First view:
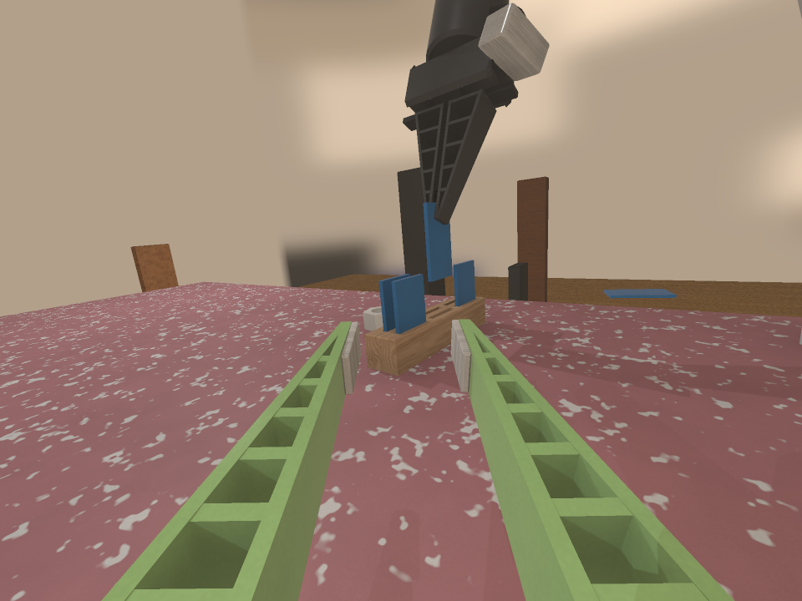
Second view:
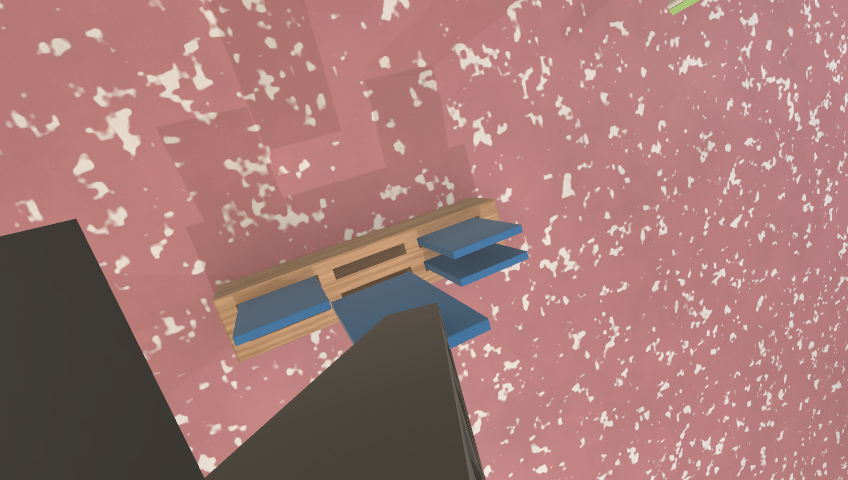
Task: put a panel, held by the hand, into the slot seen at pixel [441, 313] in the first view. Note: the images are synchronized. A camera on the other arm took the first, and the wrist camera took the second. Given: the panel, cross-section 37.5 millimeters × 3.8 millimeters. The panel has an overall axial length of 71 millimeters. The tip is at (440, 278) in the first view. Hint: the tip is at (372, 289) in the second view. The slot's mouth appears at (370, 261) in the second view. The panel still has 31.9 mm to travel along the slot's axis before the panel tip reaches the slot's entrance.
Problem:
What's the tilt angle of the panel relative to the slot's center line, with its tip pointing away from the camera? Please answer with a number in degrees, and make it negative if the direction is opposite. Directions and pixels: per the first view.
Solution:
0.0

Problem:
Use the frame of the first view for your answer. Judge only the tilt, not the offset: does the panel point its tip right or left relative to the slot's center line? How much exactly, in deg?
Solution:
0.0 deg

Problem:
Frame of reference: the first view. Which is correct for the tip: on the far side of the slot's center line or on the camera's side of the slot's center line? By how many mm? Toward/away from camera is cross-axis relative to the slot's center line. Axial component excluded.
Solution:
Far side, 10 mm

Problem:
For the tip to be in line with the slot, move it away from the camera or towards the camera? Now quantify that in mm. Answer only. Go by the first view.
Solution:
Towards, 10 mm
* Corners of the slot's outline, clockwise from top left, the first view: (427, 318), (449, 307), (454, 308), (432, 318)
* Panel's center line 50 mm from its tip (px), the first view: (437, 225)
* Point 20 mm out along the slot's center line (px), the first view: (440, 292)
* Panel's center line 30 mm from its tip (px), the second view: (392, 309)
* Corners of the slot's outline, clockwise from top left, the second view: (332, 269), (403, 243), (406, 253), (336, 279)
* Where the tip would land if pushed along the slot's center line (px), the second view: (357, 275)
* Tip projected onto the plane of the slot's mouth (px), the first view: (442, 310)
